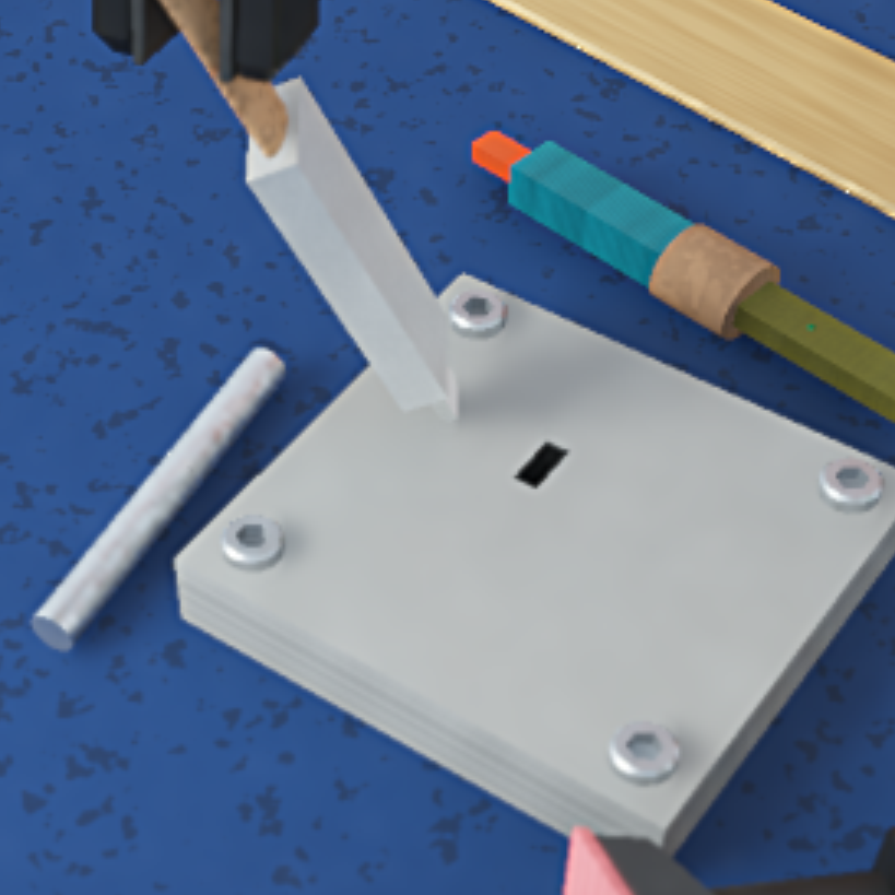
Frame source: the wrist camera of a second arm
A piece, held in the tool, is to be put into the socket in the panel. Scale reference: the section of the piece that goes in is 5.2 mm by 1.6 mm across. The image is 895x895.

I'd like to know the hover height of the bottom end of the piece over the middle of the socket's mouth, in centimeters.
0.07 cm

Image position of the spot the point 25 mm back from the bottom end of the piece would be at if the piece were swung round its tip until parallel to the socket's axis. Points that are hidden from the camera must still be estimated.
[463, 209]

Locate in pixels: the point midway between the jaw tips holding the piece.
[206, 50]

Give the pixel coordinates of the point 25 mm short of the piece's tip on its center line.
[349, 246]

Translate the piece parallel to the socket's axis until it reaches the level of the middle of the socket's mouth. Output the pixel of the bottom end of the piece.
[452, 410]

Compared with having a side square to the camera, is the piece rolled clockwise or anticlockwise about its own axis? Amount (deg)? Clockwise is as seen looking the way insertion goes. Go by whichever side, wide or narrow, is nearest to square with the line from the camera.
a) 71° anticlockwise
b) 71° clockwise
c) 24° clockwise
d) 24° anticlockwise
c

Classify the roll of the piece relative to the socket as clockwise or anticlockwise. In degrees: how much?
Anticlockwise, 33°

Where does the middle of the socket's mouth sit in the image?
[541, 464]

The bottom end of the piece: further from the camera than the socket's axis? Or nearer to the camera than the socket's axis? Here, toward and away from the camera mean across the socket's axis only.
Further

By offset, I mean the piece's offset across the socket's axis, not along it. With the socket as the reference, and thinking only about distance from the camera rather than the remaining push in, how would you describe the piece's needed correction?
Closer to the camera

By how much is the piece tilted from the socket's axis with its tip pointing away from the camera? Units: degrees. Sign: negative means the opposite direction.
8

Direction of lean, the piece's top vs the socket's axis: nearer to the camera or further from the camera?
Nearer

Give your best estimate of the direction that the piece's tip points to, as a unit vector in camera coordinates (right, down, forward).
[0.45, 0.46, 0.76]

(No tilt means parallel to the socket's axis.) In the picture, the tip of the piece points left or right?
right

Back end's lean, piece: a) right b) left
b
